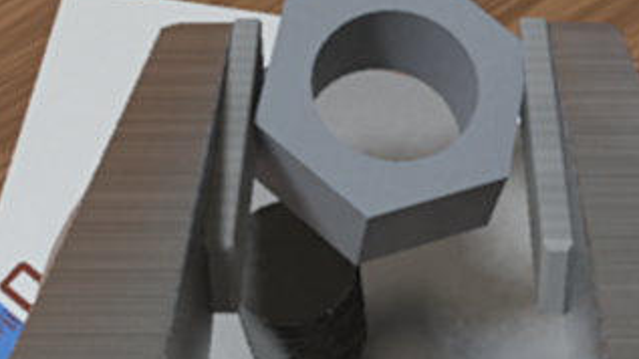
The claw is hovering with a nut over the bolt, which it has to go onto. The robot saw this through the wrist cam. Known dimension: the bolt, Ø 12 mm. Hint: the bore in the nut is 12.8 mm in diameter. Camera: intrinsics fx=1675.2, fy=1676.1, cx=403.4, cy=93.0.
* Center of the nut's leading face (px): (381, 140)
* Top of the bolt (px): (291, 259)
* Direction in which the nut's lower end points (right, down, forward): [-0.11, 0.44, 0.89]
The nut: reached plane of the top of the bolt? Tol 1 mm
No
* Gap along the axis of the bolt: 13 mm
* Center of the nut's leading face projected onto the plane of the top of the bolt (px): (385, 201)
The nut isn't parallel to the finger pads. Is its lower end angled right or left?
Left
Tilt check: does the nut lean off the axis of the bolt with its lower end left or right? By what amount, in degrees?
7° left
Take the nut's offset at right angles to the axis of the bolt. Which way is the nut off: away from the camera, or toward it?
away
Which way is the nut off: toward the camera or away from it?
Away from the camera, 4 mm.
